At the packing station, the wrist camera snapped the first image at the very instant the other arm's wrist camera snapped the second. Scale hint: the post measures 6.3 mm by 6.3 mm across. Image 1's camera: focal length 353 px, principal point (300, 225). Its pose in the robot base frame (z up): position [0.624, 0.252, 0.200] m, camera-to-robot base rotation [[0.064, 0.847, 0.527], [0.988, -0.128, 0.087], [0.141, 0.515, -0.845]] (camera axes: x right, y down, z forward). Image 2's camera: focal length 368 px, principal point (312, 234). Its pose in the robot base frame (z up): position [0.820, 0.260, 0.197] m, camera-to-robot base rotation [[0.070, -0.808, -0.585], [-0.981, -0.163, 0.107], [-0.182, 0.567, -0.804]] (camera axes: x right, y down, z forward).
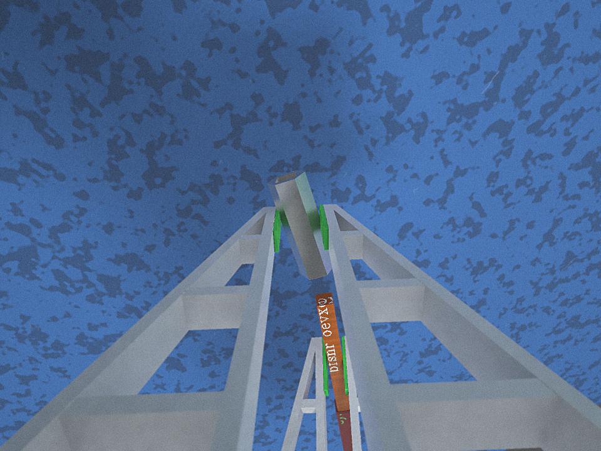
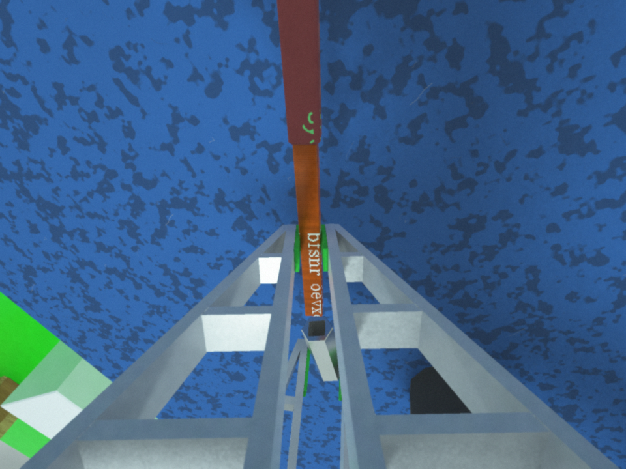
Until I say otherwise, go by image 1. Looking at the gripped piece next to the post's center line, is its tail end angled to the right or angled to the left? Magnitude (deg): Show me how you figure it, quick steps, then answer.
Leading end at (318, 270)
30 mm back along its center line: (291, 194)
If it were straight, that would be at (304, 196)
The difference has a component of 12.4 px to the left
At about 3.08 px/mm, that's 12.4 / 3.08 = 4.0 mm
Its tail end leans asin(4.0 / 30) = 8° that way, so its leading end points to the right
Answer: left, 8°
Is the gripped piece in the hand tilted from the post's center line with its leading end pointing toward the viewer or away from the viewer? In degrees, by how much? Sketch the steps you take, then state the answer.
If it were straight, the gripped piece would be seen about 52° from end-on
It's seen about 61° from end-on
Its tail end leans 61 - 52 = 9° away from the viewer, so its leading end points toward the viewer
Answer: toward, 9°
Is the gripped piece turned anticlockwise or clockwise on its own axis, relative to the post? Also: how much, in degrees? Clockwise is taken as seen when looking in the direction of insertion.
clockwise, 1°
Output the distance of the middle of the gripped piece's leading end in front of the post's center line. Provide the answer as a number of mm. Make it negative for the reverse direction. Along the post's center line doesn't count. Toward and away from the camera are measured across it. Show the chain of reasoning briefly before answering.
Image 1: leading end at (318, 270), post at (324, 299)
Image 2: leading end at (316, 328), post at (314, 309)
Let g be the gap along the axis, d the offset away from image 1's camera, and s the offset to the right in image 1
s ≈ -0.3 mm
In image 1 it looks 10.5 mm out along the axis: 0.74 g + 0.67 d = 10.5
In image 2 it looks 7.4 mm out along the axis: 0.66 g - 0.74 d - 0.11 s = 7.4
Solving: g = 12.8 mm, d = 1.5 mm
Answer: -1.5
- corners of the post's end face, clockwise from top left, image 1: (315, 294), (331, 292), (333, 303), (316, 306)
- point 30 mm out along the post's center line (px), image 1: (312, 231)
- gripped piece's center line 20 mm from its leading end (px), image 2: (325, 352)
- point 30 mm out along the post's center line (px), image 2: (317, 357)
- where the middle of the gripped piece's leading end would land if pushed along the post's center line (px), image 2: (315, 306)
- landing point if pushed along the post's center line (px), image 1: (322, 296)
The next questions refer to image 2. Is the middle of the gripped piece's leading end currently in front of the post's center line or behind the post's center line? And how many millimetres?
behind, 1.5 mm
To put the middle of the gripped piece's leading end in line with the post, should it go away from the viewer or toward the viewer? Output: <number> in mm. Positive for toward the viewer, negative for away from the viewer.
+1.5
